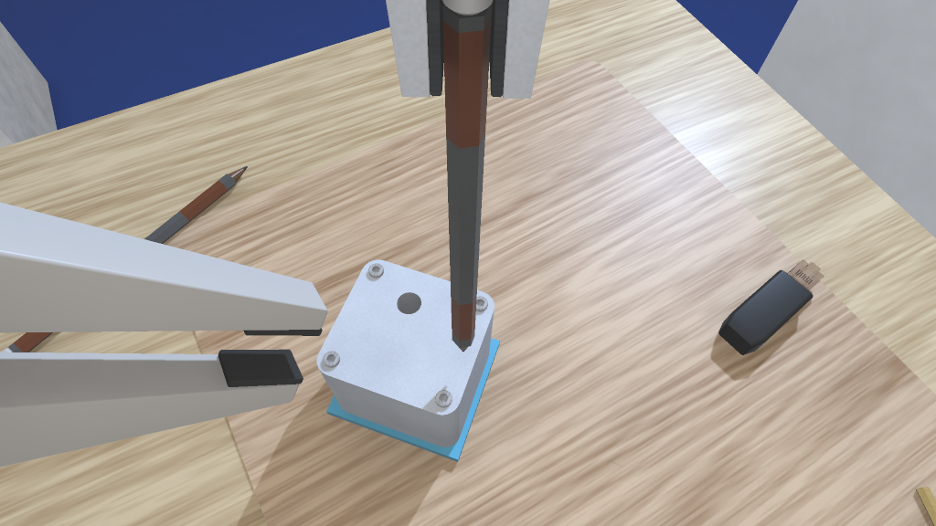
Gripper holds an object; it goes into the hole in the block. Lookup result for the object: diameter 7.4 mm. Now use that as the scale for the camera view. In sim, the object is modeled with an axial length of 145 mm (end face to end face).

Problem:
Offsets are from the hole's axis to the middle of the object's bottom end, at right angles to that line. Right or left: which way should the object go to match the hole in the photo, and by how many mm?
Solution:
Left, 17.5 mm

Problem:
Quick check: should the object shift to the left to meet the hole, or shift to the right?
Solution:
It should shift to the left.

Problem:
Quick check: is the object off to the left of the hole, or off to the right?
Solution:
It's off to the right.

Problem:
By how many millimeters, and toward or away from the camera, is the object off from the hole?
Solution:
24.3 mm toward the camera.
